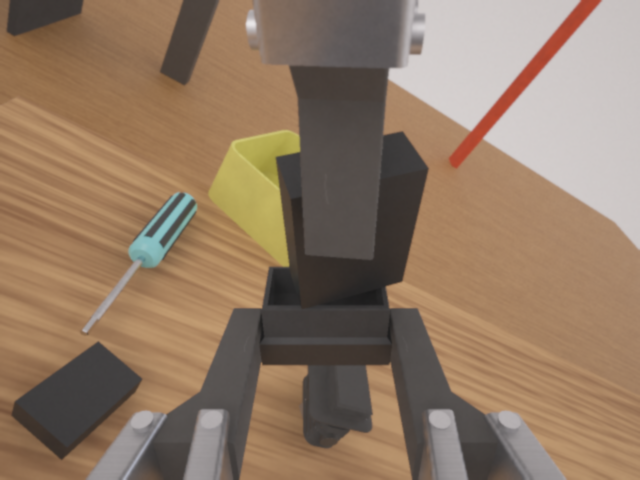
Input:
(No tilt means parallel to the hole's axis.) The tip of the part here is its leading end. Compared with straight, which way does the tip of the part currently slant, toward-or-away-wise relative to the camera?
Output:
Away from the camera
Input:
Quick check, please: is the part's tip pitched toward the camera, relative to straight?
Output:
No
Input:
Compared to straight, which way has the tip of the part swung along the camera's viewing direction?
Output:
Away from the camera
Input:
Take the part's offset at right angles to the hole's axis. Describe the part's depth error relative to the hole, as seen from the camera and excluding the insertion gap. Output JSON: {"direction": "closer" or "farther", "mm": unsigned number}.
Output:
{"direction": "farther", "mm": 1.0}
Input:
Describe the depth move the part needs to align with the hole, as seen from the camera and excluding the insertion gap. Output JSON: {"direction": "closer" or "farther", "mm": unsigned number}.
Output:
{"direction": "closer", "mm": 1.0}
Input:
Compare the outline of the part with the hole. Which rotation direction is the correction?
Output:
Clockwise
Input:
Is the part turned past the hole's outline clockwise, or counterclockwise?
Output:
counterclockwise
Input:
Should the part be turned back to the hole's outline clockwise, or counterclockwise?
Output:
clockwise
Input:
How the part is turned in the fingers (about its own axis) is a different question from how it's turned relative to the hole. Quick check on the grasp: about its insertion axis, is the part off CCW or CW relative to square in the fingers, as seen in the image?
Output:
CCW
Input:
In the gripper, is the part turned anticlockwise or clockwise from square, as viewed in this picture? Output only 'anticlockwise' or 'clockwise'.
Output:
anticlockwise
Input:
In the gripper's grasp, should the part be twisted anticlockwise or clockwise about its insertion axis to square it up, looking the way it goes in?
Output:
Clockwise
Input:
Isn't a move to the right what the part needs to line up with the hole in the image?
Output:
No
